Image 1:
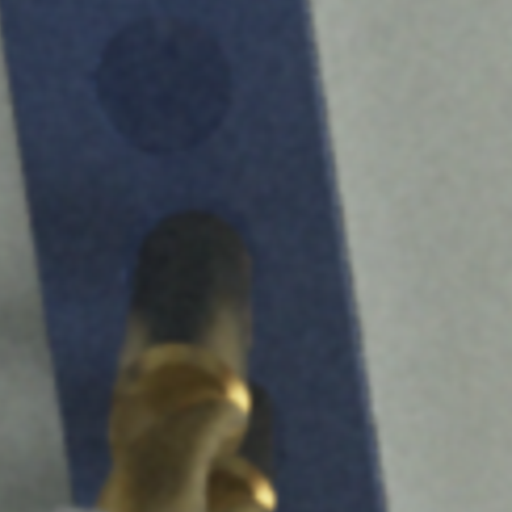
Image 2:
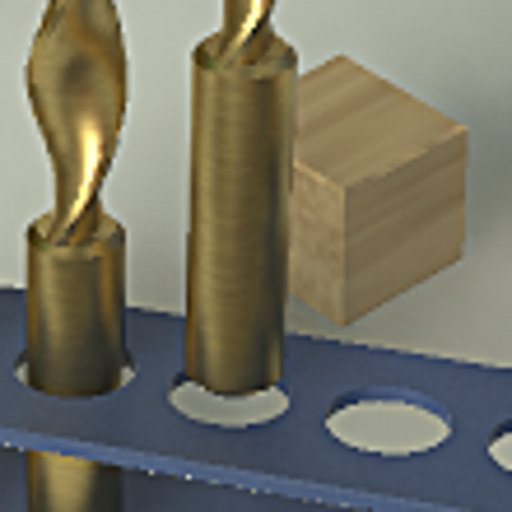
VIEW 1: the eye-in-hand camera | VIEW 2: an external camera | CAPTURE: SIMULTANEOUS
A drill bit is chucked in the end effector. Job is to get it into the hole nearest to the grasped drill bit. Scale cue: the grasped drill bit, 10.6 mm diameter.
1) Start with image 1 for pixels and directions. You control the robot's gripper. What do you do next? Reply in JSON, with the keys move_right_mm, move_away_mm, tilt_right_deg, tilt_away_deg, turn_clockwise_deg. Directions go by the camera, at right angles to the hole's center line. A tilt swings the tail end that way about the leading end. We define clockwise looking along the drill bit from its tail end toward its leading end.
{"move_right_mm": -0.4, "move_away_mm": 0.7, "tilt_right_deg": 0, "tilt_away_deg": 0, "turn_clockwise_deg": 0}
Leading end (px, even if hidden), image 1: [193, 263]
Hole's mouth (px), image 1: [189, 262]
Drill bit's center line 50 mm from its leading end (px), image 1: [172, 475]
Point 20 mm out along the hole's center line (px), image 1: [182, 333]
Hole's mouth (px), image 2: [229, 392]
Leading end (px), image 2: [233, 376]
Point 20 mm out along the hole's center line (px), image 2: [234, 226]
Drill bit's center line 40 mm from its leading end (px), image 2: [245, 33]
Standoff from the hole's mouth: 2.3 mm
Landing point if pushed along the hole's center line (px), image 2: [233, 395]
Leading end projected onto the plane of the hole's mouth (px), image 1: [194, 255]
